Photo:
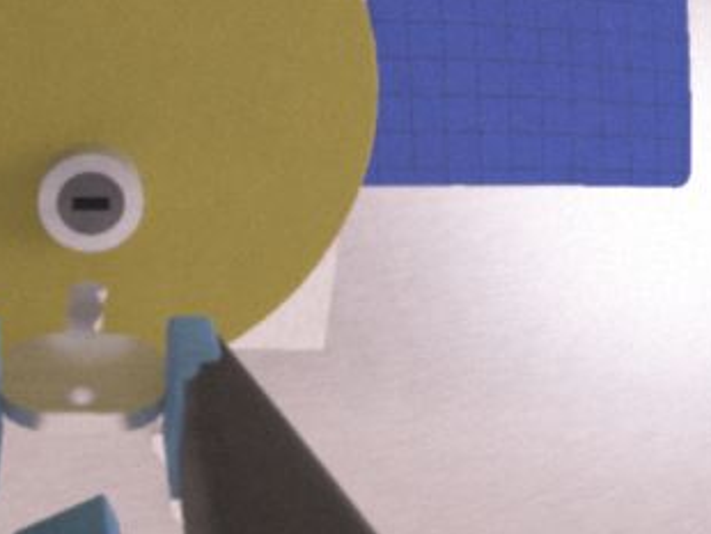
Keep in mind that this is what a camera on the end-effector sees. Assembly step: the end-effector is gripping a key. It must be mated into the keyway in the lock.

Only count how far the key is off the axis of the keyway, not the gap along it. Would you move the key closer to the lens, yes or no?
Yes
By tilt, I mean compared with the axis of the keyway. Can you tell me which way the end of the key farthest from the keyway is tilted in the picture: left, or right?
Left
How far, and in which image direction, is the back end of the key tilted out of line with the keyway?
2° to the left
